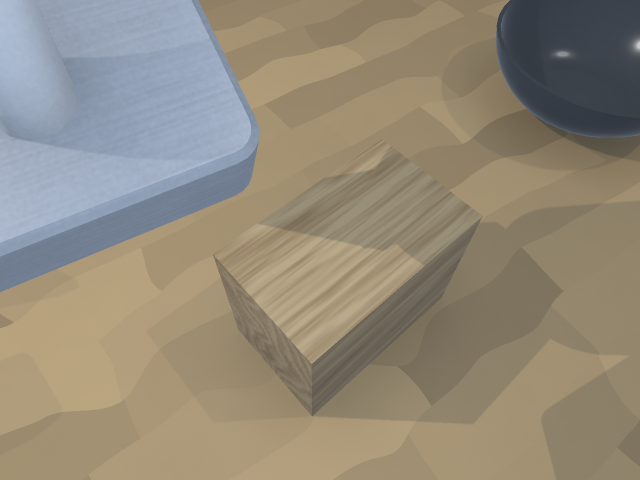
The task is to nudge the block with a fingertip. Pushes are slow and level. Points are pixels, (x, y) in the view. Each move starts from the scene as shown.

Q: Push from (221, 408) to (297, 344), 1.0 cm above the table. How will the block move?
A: It slides along with almost no turn.

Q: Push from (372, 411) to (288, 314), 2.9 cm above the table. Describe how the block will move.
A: It slides, and turns clockwise by about 35° (seen from above).

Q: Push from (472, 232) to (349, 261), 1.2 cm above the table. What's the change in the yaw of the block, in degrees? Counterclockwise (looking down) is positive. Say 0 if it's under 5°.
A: 19
